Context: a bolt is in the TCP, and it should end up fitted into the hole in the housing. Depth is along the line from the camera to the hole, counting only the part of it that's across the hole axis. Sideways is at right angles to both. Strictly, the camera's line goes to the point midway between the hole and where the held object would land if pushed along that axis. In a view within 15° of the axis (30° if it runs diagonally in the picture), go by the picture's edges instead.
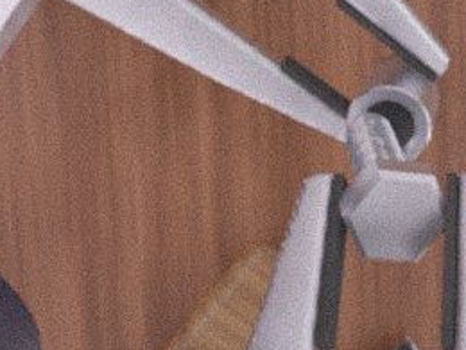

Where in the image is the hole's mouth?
[388, 127]
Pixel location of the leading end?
[368, 134]
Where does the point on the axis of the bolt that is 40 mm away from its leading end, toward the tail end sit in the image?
[397, 216]
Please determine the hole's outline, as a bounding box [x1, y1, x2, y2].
[361, 102, 414, 152]
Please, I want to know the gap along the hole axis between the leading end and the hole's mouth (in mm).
6.5 mm
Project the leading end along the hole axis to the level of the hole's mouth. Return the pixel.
[373, 124]
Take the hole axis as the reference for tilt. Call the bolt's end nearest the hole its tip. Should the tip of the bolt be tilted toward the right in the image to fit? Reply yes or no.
yes
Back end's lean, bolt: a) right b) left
a
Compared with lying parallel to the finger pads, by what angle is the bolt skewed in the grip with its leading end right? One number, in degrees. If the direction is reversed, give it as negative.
-15
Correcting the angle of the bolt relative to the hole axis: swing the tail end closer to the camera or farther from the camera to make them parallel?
farther
